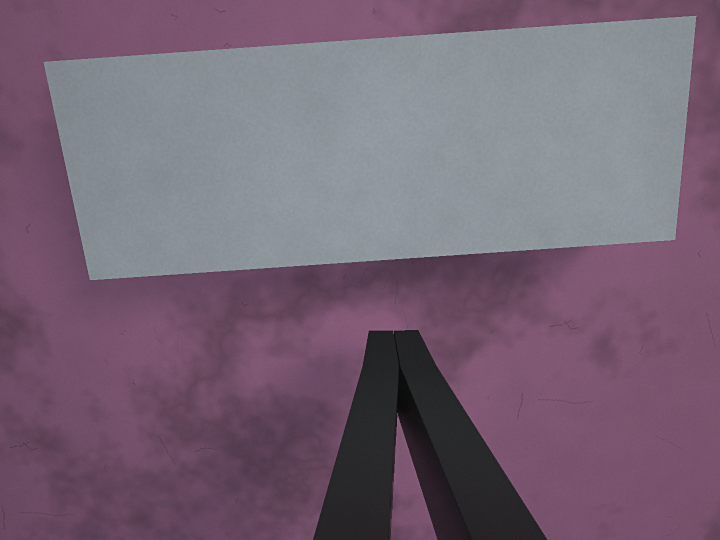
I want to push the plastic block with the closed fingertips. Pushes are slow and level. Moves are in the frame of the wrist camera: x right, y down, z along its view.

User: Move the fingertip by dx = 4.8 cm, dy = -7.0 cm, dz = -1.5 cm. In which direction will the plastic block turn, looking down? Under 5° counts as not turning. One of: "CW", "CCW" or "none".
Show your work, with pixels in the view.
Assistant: The push goes from (392, 354) to (597, 76).
In the view, it goes mostly up.
The center of mass is at (373, 157).
The push's line passes right of the center of mass.
Pushing up, right of the center of mass, turns it counterclockwise.
Answer: CCW
